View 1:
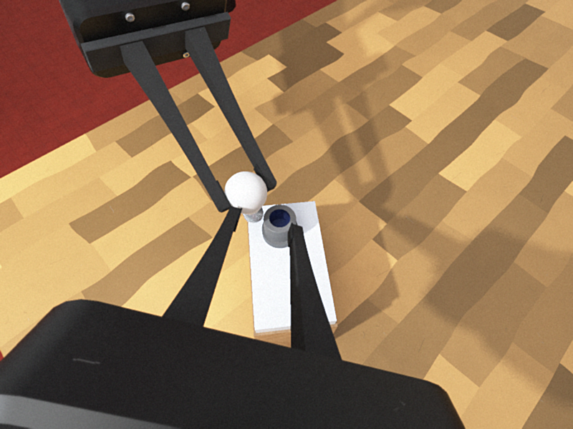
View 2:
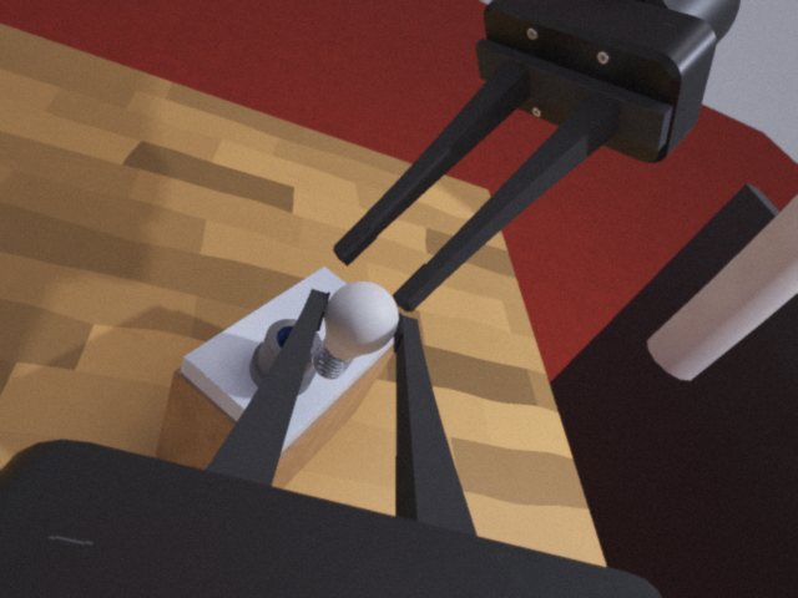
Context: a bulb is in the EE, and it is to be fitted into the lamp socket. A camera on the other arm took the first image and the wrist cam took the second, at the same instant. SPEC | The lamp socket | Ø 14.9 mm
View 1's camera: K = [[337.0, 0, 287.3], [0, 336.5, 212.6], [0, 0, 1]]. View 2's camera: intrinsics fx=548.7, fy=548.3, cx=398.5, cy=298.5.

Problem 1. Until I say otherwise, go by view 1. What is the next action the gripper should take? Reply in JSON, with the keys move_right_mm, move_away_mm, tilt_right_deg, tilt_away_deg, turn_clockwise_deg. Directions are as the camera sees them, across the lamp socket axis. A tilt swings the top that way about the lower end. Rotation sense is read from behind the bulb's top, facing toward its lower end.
{"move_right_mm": 17.6, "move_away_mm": -2.4, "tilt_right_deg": 5, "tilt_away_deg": 3, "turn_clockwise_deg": 0}
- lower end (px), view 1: (254, 214)
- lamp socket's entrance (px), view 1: (279, 218)
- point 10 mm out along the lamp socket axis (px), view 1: (279, 210)
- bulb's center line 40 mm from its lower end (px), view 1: (242, 184)
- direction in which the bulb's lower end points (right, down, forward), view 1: [0.07, 0.45, 0.89]
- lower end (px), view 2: (327, 365)
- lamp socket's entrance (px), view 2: (294, 340)
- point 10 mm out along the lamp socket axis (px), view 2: (301, 324)
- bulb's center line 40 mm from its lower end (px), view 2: (374, 300)
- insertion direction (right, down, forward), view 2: [-0.39, 0.67, 0.64]
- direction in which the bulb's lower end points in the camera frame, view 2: [-0.48, 0.63, 0.61]
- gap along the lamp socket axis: 3.7 mm
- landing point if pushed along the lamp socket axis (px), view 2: (324, 371)
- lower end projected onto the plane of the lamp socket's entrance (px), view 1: (254, 217)
